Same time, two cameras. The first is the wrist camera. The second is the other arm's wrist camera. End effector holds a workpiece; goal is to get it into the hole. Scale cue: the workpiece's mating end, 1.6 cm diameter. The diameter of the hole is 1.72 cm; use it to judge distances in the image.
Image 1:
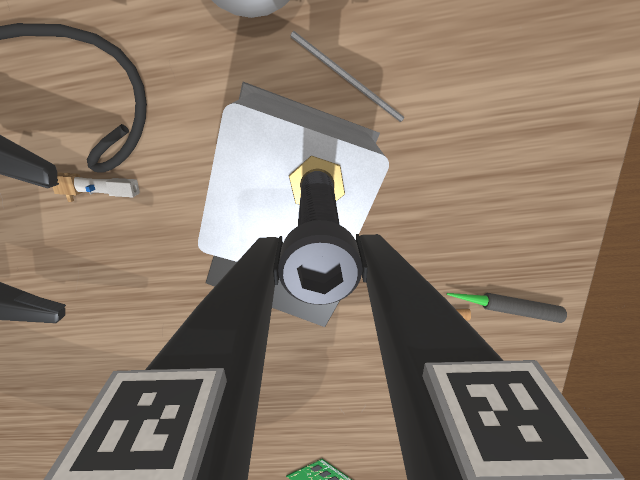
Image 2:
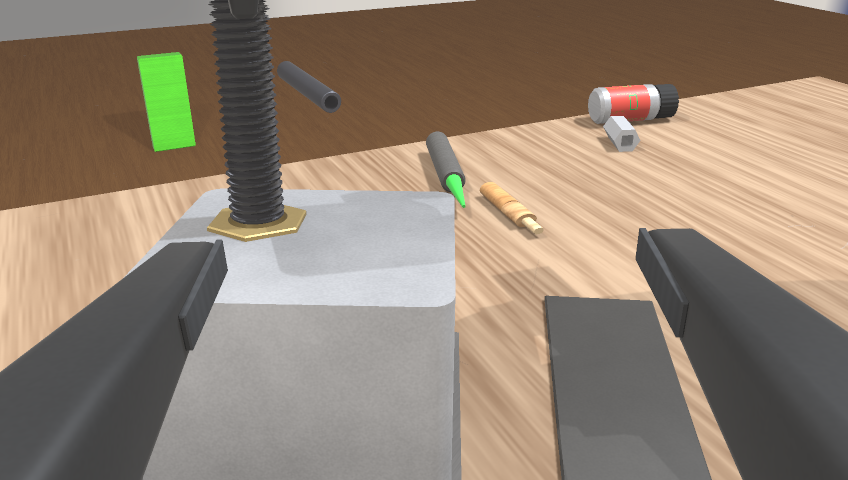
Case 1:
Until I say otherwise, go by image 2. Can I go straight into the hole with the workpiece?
Yes. It's lined up and straight, so slide it straight in.
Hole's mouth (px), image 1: (317, 185)
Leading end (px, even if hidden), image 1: (317, 186)
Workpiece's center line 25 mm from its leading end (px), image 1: (318, 205)
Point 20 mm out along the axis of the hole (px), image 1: (317, 200)
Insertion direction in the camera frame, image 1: [-0.01, -0.48, 0.88]
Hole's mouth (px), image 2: (257, 217)
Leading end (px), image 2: (257, 215)
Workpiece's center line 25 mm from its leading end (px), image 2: (250, 132)
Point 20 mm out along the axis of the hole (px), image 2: (252, 151)
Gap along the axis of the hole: 1 mm
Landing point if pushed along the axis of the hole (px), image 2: (257, 217)
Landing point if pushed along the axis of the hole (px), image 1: (317, 185)
